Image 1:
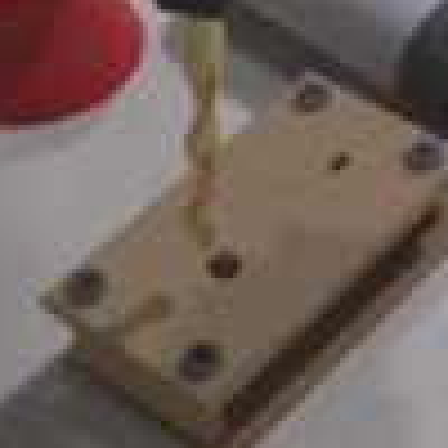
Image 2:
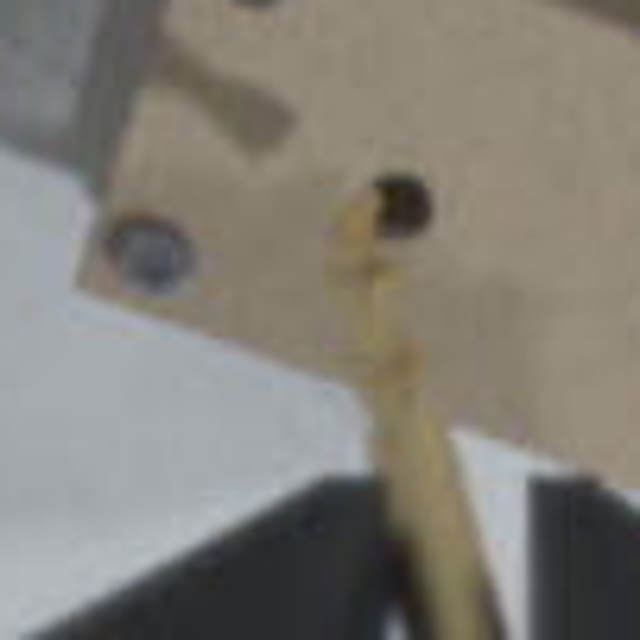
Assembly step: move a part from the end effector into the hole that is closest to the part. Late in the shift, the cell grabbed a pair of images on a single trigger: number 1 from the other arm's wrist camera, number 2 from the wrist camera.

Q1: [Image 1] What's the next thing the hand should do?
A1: Swing the part's tail end 9° left and 6° towards the camera, pivoting on its leading end. Move the part 3.1 mm right and 1.4 mm away from the camera. Then guide it straight in.
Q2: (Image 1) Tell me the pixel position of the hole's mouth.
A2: (223, 266)
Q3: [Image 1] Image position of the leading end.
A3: (199, 240)
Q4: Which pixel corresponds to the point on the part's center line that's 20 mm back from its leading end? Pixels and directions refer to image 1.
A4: (201, 137)
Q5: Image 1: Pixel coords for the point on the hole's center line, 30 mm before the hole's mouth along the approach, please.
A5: (200, 130)
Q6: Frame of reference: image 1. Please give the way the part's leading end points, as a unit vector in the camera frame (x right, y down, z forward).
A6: [-0.10, 0.80, 0.59]
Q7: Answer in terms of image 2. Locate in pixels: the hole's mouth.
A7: (397, 207)
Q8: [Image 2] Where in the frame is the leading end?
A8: (353, 217)
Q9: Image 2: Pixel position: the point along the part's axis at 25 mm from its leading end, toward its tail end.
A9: (391, 373)
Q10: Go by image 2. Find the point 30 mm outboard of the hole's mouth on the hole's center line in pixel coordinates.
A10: (369, 355)
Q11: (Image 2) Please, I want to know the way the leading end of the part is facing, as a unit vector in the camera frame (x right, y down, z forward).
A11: [-0.17, -0.52, 0.84]
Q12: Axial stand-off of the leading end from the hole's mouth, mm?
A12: 8.3 mm
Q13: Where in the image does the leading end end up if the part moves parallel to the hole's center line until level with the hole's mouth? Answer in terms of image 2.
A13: (362, 183)
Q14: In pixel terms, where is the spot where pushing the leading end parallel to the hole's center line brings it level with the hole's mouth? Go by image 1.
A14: (205, 276)
